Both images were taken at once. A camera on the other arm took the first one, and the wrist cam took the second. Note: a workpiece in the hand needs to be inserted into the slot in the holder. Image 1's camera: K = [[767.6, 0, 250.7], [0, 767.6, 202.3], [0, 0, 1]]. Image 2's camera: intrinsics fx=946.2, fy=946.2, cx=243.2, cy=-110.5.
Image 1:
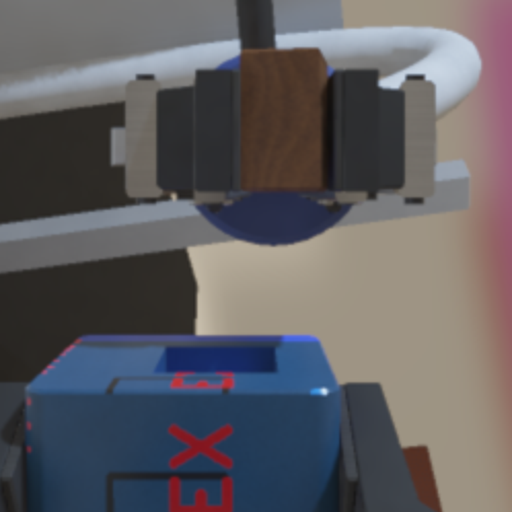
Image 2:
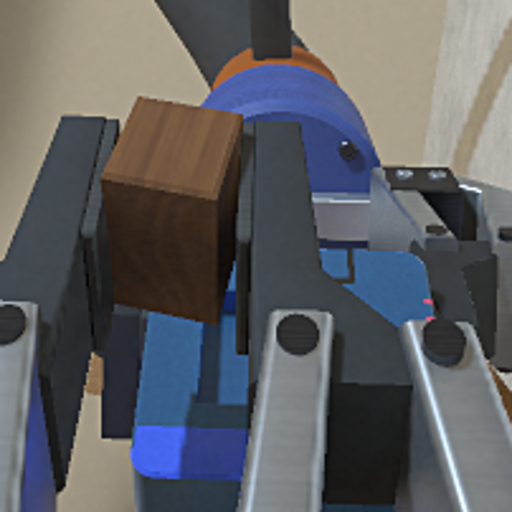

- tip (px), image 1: [285, 191]
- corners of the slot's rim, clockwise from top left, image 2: [205, 289], [323, 293], [329, 407], [196, 403]
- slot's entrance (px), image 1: [218, 358]
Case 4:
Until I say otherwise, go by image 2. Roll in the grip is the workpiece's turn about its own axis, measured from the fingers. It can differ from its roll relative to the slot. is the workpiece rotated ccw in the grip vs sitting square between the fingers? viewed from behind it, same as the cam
no
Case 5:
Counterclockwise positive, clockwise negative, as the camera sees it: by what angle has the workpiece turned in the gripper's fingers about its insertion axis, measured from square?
-11°
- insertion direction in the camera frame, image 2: [-0.01, 0.87, 0.49]
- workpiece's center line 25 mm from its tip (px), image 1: [285, 59]
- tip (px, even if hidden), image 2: [179, 271]
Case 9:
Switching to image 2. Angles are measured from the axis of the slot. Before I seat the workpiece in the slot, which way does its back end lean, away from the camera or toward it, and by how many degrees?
Toward the camera, by 2 degrees.
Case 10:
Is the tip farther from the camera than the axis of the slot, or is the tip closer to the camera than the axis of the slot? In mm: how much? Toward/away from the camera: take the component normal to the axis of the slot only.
closer, 9 mm
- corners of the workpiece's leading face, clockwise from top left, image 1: [243, 191], [317, 190], [324, 192], [257, 192]
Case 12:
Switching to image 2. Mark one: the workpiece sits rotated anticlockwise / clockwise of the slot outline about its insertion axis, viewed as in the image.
clockwise
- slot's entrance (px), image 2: [263, 345]
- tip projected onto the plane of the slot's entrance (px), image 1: [285, 346]
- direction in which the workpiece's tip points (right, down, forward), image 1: [0.00, 1.00, -0.01]
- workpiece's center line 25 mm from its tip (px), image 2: [174, 145]
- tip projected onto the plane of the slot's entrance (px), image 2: [184, 398]
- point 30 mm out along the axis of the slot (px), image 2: [267, 217]
